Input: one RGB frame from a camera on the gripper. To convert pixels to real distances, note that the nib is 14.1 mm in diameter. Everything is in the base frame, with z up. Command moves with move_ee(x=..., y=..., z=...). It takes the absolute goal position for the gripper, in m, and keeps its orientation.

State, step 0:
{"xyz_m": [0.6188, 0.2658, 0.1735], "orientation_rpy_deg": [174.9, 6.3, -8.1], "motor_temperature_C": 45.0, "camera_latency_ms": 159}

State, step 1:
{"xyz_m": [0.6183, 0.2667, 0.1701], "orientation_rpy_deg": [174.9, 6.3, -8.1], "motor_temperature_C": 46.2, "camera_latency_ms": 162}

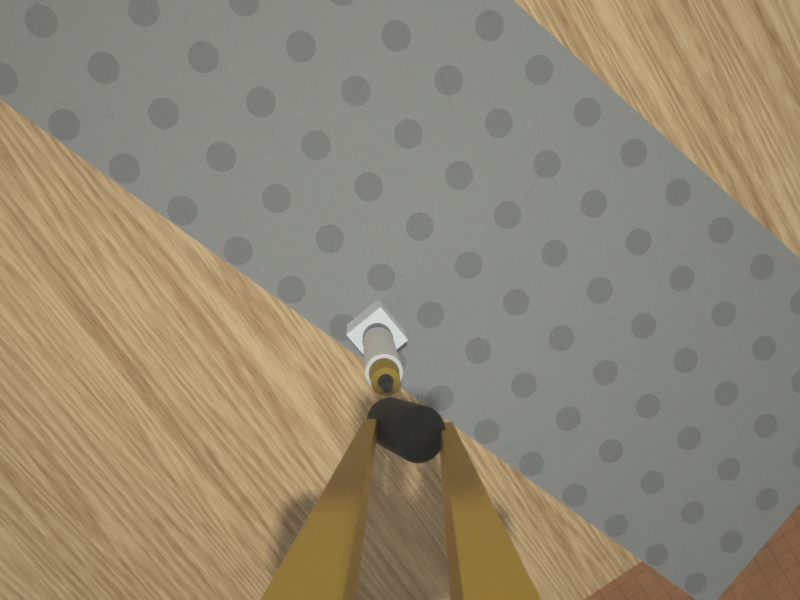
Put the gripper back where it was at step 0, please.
move_ee(x=0.6188, y=0.2658, z=0.1735)
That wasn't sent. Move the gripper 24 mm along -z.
move_ee(x=0.6183, y=0.2667, z=0.1461)
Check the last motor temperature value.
46.2 C
